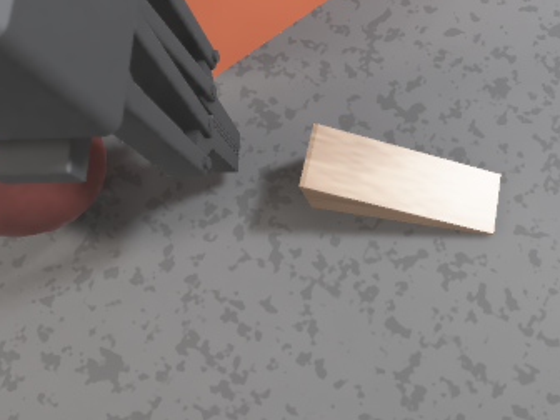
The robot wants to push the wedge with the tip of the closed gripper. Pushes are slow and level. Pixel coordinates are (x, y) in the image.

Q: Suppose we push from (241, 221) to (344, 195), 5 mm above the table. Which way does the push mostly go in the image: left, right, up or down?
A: right

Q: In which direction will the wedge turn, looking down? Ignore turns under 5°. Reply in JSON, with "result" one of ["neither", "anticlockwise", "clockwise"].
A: {"result": "neither"}
